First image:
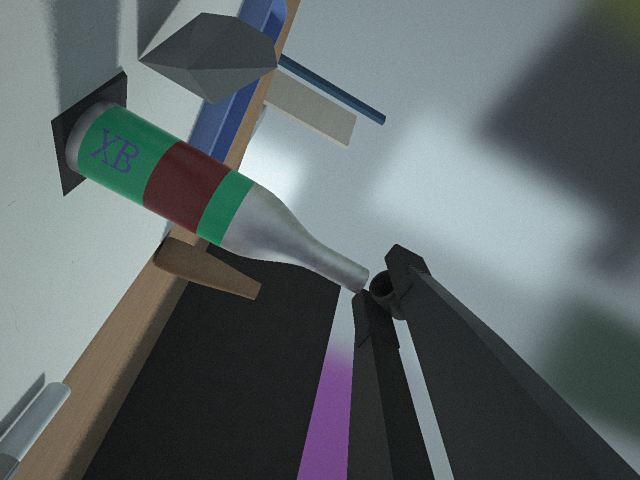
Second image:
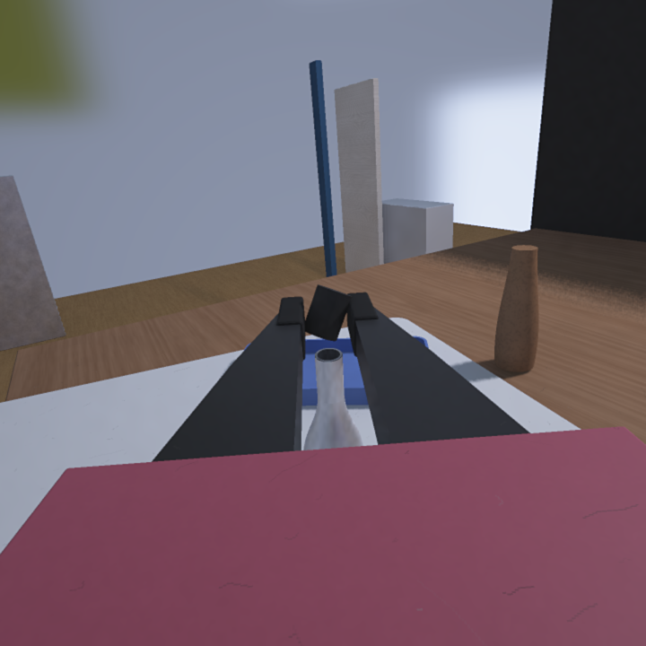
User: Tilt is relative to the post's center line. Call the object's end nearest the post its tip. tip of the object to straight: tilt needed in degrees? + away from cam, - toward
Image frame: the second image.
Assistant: +19°
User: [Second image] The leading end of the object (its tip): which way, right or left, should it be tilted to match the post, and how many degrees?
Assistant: Right, 22°
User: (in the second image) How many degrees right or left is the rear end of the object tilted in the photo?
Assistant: 22° right.
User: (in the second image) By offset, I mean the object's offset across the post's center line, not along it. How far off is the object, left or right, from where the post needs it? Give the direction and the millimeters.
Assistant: 3.1 mm left
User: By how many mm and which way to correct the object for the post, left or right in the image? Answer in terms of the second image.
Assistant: 3.1 mm right
